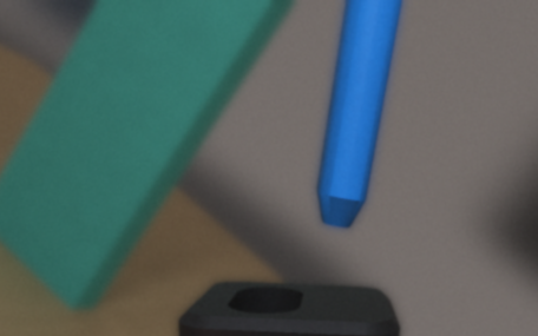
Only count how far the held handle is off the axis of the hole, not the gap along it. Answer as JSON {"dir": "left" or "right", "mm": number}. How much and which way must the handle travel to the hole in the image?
{"dir": "left", "mm": 9}
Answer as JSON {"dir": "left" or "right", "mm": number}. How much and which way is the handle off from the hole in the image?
{"dir": "right", "mm": 9}
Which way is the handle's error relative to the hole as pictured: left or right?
Right
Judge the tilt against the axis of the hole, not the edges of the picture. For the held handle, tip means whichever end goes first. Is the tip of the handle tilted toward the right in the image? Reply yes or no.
no
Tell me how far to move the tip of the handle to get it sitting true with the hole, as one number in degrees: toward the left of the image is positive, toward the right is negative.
-7°
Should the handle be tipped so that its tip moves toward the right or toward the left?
Its tip should move toward the right.
